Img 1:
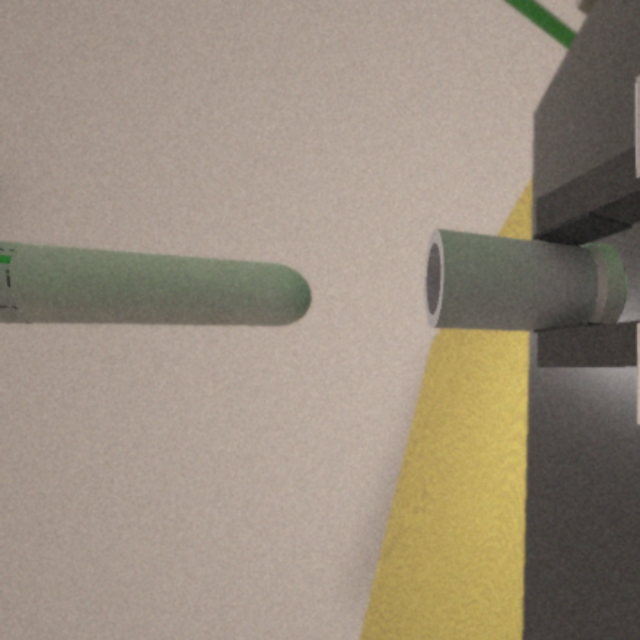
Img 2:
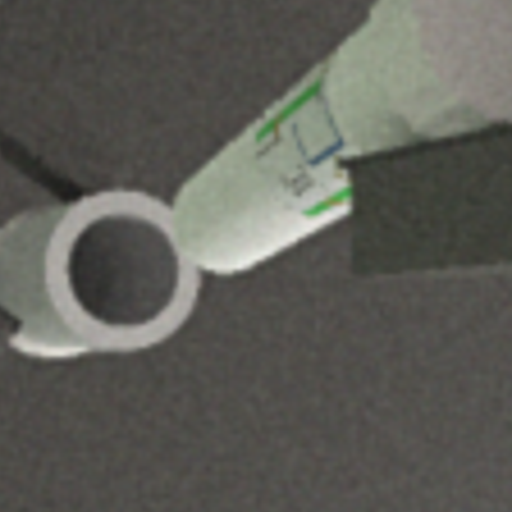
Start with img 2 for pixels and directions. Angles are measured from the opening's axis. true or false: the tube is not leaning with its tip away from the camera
false
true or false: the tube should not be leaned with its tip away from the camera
true
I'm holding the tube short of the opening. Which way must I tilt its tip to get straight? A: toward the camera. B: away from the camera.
A
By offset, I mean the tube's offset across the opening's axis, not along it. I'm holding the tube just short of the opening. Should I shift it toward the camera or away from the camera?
I should shift it toward the camera.
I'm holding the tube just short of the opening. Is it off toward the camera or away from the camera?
It's off away from the camera.
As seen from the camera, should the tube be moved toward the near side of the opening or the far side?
near
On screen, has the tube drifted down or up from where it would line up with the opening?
Up
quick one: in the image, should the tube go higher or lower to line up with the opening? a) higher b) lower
b
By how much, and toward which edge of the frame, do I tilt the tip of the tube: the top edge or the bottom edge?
7° toward the top edge
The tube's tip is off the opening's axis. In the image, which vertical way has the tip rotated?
Down
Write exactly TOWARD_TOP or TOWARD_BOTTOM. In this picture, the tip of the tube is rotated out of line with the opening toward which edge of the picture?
TOWARD_BOTTOM
